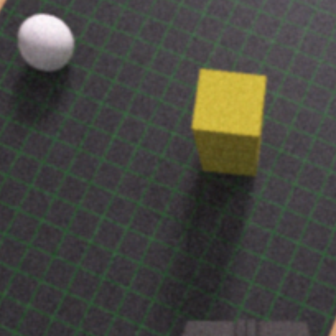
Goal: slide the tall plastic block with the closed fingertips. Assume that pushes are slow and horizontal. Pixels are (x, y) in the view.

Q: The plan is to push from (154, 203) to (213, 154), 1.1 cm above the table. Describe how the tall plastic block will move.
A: It slides along with almost no turn.

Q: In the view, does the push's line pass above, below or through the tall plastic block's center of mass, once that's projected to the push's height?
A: Through it

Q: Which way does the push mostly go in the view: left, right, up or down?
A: right
